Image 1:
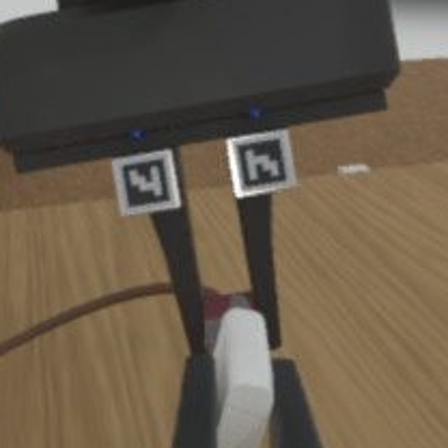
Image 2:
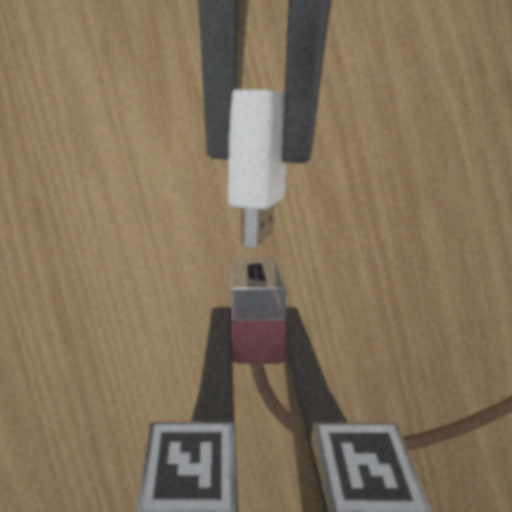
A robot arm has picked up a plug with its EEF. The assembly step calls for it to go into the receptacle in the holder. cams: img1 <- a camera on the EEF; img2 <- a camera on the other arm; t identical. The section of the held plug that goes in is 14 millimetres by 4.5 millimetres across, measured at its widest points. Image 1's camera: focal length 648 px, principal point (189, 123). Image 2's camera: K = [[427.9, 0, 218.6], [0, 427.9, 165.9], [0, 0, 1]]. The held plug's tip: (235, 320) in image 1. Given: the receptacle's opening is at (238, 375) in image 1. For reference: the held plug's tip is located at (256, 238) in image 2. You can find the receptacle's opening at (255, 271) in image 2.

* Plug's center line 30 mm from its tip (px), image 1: (242, 410)
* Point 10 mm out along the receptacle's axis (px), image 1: (241, 399)
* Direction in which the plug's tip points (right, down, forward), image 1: [0.02, -0.29, 0.96]
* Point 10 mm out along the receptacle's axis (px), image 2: (256, 240)
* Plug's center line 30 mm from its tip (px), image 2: (261, 108)
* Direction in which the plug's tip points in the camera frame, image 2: [-0.02, 0.99, 0.13]
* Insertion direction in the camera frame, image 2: [0.00, 0.99, 0.14]
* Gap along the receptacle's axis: 20 mm
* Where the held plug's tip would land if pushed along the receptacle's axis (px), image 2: (255, 320)
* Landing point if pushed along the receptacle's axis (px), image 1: (230, 277)
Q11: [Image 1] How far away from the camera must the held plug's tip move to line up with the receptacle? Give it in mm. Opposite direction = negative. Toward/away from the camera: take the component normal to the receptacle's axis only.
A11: 31
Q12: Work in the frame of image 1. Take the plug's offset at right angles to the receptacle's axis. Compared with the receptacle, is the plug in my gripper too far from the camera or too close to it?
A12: It's too close to the camera.
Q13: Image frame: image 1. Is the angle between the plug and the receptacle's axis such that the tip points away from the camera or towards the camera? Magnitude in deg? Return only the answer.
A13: Towards, 0.6°
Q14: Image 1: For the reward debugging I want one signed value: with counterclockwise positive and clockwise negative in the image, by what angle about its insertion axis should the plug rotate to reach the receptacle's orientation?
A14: 22.4°
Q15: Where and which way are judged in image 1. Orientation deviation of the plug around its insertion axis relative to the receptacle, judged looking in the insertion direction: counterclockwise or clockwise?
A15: clockwise
